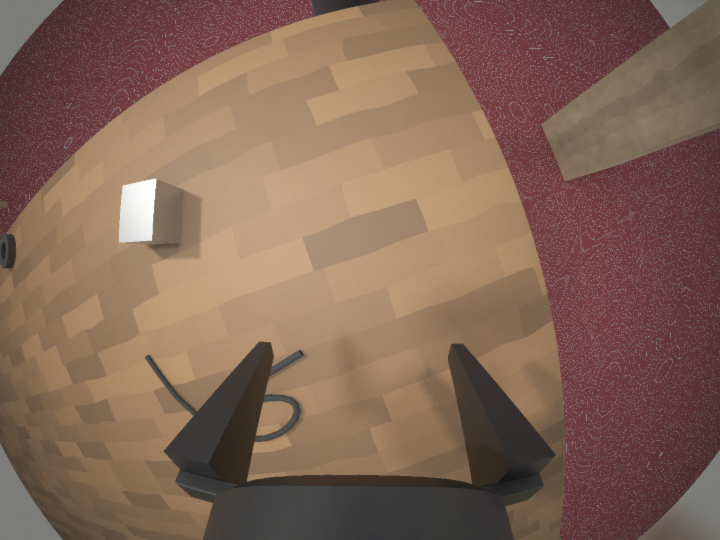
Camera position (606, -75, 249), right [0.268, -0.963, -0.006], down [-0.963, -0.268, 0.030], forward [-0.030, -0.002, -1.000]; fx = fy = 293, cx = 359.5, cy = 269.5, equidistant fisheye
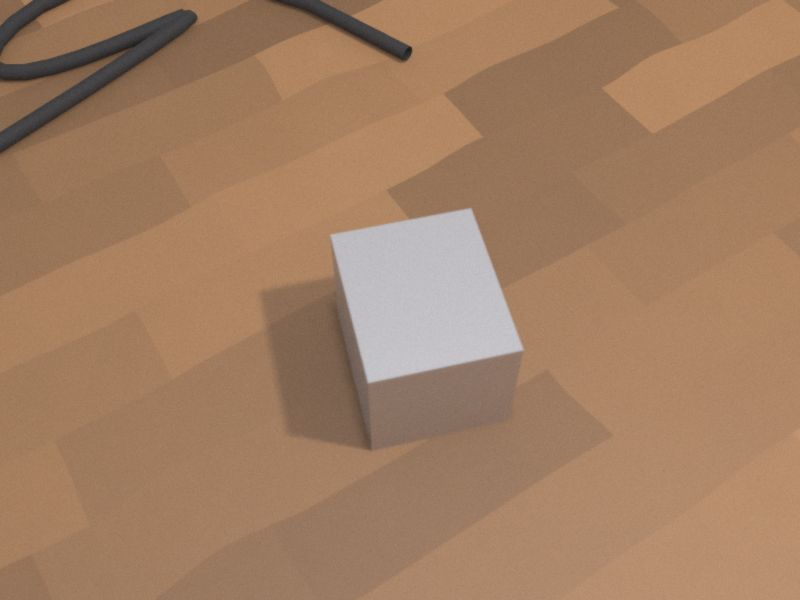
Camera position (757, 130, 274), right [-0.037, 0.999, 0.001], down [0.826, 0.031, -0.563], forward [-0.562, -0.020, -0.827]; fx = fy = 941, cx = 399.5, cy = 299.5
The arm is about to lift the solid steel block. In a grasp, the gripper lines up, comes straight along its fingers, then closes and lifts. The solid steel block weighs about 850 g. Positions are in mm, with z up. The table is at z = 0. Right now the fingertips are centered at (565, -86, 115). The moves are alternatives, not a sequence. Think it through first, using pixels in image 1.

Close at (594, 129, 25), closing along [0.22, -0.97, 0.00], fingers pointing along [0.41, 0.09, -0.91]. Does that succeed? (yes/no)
Open fingertips: (120, 218) and (183, 215)
Their height above the table: 25 mm
Way in: clear.
The fingers overlap it by 24 mm from their tips.
Width at the pads: 46 mm
Once gripped, the pads press on it head-on.
Weight: about 850 g
Center of mass: (150, 214)
The pads can hold that.
Answer: yes

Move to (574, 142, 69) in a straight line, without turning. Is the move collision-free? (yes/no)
Path of the gripper's tip: (360, 352) to (103, 231)
Height above the table: 115 mm to 69 mm
Nothing is in the way.
Answer: yes

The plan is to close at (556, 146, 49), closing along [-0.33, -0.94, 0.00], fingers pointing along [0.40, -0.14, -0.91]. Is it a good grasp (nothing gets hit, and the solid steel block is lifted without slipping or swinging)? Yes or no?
Open fingertips: (93, 227) and (138, 278)
Their height above the table: 49 mm
Way in: clear.
Between the pads: nothing. They close 9 mm short of it.
Answer: No

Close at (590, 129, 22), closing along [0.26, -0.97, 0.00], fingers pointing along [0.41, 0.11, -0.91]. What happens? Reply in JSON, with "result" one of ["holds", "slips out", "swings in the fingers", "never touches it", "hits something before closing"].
Open fingertips: (121, 224) and (184, 219)
Their height above the table: 22 mm
Way in: clear.
The fingers overlap it by 27 mm from their tips.
Width at the pads: 45 mm
Once gripped, the pads press on it head-on.
Weight: about 850 g
Center of mass: (150, 214)
The pads can hold that.
Answer: {"result": "holds"}

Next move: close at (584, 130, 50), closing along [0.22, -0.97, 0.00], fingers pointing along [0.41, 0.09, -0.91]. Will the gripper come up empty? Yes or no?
Open fingertips: (100, 226) and (162, 224)
Their height above the table: 50 mm
Way in: clear.
Between the pads: nothing. They close 4 mm short of it.
Answer: Yes

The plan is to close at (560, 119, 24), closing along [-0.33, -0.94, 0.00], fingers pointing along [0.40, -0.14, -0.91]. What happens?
Open fingertips: (125, 231) and (177, 281)
Their height above the table: 24 mm
Way in: clear.
The fingers overlap it by 19 mm from their tips.
They meet a corner or a slope.
That's too steep for friction to hold.
Answer: It slips out as the fingers close.

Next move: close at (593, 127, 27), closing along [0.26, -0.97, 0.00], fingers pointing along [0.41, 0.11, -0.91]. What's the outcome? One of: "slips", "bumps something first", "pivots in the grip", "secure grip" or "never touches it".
Open fingertips: (120, 221) and (184, 215)
Their height above the table: 27 mm
Way in: clear.
The fingers overlap it by 21 mm from their tips.
Width at the pads: 45 mm
Once gripped, the pads press on it head-on.
Weight: about 850 g
Center of mass: (150, 214)
The pads can hold that.
Answer: secure grip

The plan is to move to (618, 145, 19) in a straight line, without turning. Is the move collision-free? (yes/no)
Path of the gripper's tip: (360, 352) to (148, 191)
Height above the table: 115 mm to 19 mm
After 185 mm, a finger hits the solid steel block at (140, 222).
Answer: no
